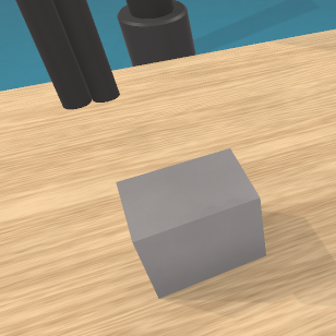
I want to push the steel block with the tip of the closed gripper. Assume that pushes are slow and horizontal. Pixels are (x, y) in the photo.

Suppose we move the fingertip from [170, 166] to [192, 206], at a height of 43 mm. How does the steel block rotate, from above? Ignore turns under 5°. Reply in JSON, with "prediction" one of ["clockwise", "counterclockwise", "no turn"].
{"prediction": "no turn"}
